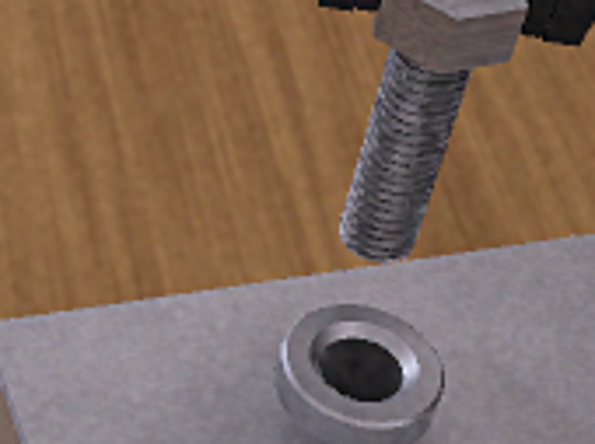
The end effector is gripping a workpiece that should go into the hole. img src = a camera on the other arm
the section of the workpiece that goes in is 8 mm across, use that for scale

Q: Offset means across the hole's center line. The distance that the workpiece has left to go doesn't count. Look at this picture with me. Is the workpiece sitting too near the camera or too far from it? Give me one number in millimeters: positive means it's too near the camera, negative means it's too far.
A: -12.7 mm
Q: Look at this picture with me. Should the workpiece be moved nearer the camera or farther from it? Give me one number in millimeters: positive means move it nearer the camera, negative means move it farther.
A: +12.7 mm
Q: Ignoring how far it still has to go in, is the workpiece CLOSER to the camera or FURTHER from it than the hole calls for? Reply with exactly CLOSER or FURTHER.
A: FURTHER
